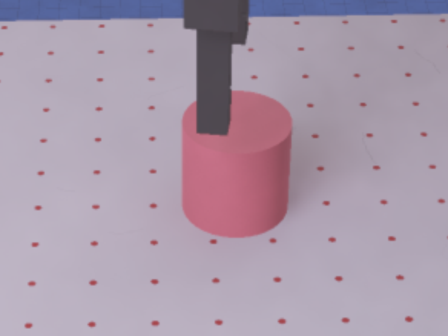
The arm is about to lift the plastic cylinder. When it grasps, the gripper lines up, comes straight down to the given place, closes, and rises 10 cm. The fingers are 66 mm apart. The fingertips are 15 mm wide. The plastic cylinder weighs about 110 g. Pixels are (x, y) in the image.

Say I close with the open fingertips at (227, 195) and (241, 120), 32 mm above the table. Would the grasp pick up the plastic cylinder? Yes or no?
Yes
